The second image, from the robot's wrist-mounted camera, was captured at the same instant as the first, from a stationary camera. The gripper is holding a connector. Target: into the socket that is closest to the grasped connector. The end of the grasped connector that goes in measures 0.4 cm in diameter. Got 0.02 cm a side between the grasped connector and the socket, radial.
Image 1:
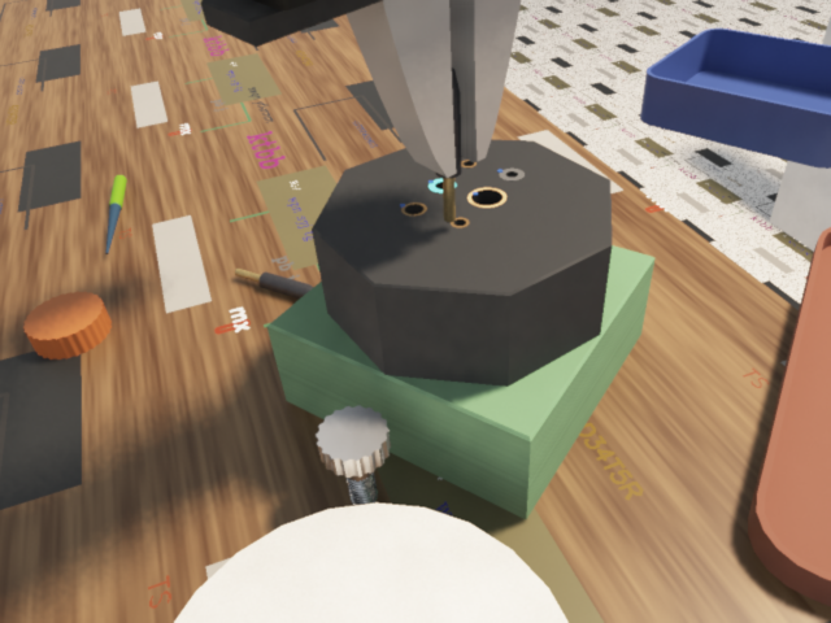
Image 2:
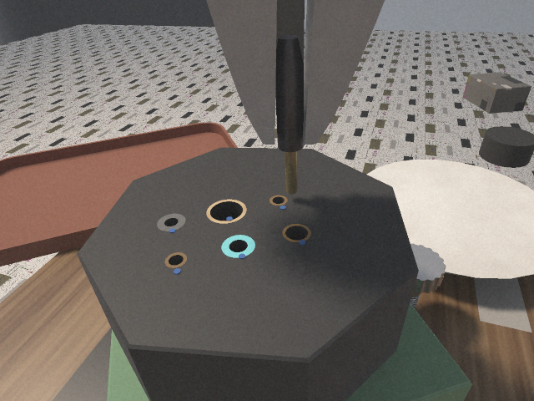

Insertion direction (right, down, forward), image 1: [0.07, 0.77, 0.63]
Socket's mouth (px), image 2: (278, 200)
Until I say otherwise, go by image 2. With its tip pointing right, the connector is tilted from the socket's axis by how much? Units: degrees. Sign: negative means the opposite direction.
1
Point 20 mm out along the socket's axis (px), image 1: (458, 170)
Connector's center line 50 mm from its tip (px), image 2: (288, 40)
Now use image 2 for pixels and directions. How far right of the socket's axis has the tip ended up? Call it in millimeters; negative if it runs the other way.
4.8
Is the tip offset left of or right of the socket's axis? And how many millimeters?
Right, 4.8 mm
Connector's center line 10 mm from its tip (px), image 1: (449, 194)
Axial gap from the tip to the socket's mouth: 3.1 mm
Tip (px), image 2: (291, 192)
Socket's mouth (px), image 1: (459, 222)
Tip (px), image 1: (449, 220)
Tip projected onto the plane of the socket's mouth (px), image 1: (450, 228)
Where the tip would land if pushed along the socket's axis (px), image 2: (291, 199)
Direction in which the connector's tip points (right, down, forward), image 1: [0.06, 0.78, 0.63]
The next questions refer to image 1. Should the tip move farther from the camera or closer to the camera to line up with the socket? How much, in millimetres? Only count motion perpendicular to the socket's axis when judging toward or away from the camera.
Farther, 3.4 mm
